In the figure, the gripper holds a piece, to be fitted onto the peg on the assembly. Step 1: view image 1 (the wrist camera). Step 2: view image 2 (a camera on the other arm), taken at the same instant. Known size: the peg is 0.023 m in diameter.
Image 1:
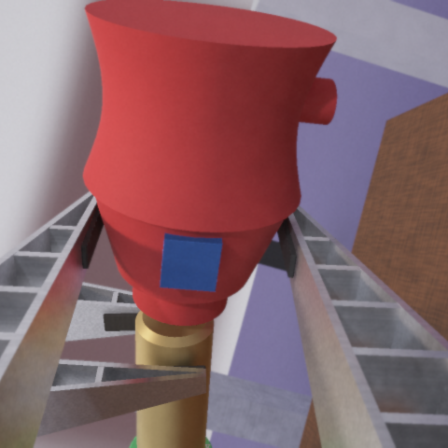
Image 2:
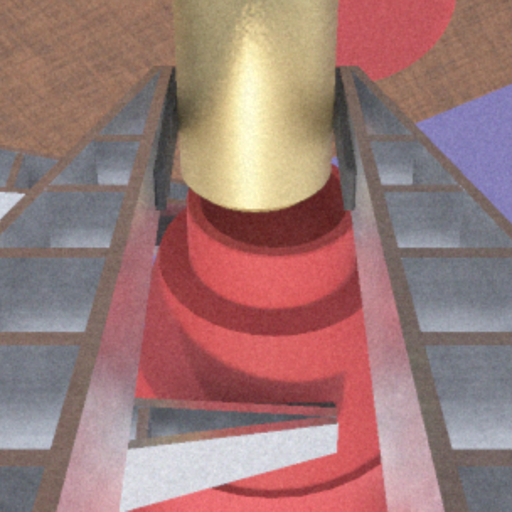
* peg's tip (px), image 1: (175, 315)
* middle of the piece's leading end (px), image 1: (180, 295)
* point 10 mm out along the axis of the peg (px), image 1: (175, 287)
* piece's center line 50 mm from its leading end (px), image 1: (199, 131)
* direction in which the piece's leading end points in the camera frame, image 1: [-0.11, 0.87, 0.48]
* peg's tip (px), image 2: (255, 175)
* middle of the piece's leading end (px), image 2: (273, 197)
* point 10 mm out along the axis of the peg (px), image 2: (256, 227)
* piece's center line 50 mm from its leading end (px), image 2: (268, 407)
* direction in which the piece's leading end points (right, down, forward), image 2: [0.01, -0.83, -0.56]
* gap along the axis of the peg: 5.1 mm
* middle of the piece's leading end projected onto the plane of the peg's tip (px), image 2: (273, 170)
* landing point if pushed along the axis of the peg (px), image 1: (179, 310)
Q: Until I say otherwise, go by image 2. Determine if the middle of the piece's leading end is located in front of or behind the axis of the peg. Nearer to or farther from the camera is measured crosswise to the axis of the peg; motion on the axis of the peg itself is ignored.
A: behind
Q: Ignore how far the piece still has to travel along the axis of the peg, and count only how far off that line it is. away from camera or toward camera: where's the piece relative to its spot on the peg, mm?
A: away from camera, 1.3 mm
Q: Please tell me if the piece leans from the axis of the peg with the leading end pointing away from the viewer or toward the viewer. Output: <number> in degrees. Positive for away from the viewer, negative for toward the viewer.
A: -4
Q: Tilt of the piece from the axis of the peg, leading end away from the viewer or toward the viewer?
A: toward
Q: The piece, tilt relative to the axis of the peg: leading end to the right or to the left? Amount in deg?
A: right, 1°
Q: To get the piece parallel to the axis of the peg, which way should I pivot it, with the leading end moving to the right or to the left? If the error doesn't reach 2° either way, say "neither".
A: neither
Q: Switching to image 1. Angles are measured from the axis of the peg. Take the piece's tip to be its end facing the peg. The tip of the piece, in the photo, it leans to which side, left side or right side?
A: left
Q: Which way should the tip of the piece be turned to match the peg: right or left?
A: Right
